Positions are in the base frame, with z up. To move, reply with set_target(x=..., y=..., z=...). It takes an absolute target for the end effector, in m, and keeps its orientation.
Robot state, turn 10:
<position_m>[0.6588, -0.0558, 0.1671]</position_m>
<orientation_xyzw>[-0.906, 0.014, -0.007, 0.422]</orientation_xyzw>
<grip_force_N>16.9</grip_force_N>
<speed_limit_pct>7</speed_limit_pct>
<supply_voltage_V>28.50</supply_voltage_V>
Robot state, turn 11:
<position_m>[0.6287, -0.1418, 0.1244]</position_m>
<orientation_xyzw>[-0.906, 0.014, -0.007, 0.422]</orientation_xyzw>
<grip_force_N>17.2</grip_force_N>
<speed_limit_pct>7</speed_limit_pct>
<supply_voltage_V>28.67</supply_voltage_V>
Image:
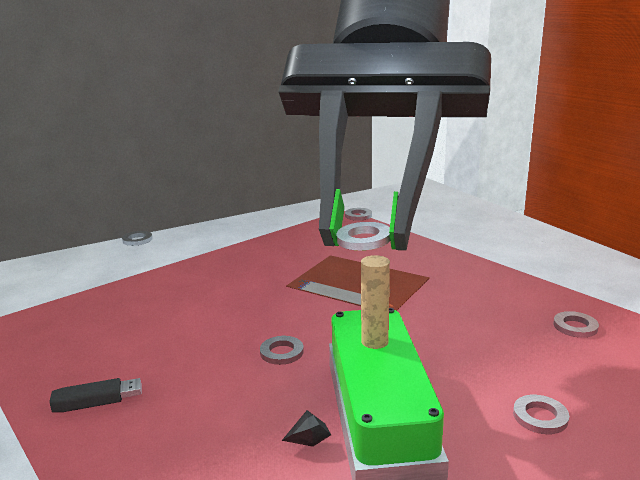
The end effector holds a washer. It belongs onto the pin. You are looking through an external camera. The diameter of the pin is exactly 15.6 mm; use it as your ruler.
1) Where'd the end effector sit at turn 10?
[0.6588, -0.0558, 0.1671]
